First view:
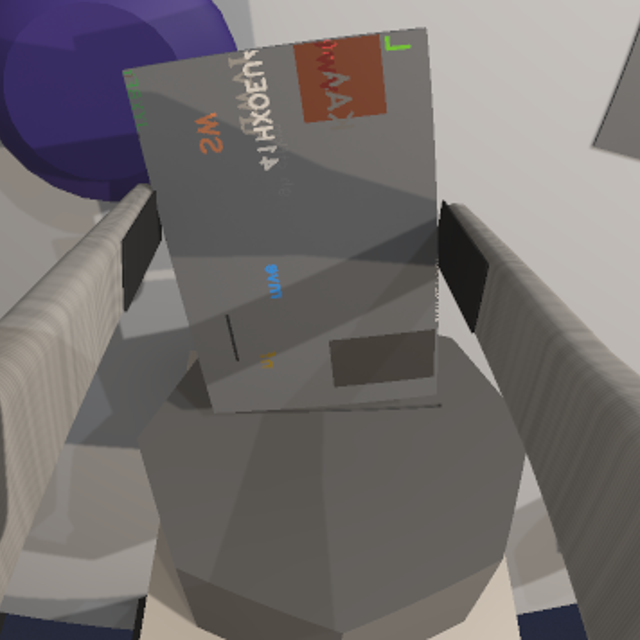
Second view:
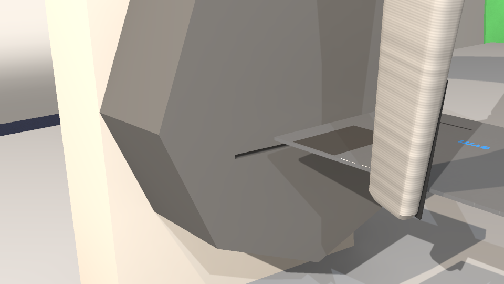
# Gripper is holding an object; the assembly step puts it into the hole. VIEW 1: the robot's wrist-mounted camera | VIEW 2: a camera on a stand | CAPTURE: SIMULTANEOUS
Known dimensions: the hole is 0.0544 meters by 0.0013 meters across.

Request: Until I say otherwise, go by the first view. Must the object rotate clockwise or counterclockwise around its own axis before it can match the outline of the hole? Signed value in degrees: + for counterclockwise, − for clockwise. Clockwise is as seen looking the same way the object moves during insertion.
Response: 1

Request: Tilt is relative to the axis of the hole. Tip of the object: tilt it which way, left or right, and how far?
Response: 7° to the left

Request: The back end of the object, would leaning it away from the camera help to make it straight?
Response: No

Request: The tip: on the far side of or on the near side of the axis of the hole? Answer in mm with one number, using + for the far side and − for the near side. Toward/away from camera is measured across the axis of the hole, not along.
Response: -7

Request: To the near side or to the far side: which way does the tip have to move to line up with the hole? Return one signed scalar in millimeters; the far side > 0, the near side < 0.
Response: 7
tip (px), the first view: (324, 405)
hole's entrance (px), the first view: (338, 409)
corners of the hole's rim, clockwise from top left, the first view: (237, 408), (437, 403), (438, 407), (237, 412)
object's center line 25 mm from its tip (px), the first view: (313, 326)
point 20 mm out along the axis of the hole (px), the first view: (341, 356)
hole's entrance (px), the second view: (311, 139)
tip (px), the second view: (343, 120)
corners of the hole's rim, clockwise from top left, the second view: (237, 154), (376, 122), (376, 126), (238, 158)
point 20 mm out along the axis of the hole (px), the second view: (357, 151)
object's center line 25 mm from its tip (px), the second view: (415, 140)
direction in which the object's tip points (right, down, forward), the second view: [-0.65, -0.22, 0.72]
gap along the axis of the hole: 10 mm
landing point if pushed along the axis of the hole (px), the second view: (321, 115)
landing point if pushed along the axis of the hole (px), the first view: (323, 429)
